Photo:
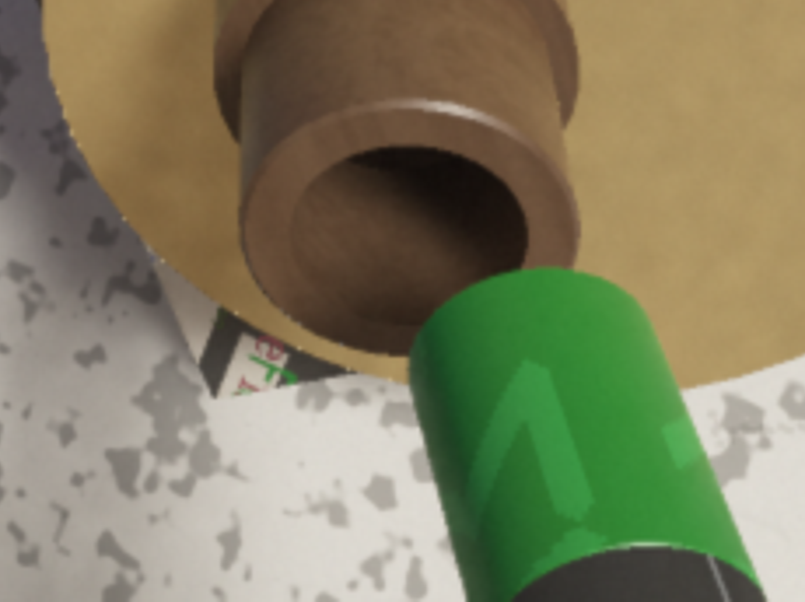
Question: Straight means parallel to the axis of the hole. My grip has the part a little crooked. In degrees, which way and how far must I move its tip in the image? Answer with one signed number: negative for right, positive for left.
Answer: -8°
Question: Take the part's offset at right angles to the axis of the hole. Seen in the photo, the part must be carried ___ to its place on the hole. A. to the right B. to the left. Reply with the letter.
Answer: B
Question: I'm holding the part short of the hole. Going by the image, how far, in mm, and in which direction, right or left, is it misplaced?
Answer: 6 mm, right
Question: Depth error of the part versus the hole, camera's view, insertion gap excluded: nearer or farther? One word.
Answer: nearer
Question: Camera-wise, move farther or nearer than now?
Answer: Farther
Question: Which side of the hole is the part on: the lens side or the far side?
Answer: the lens side
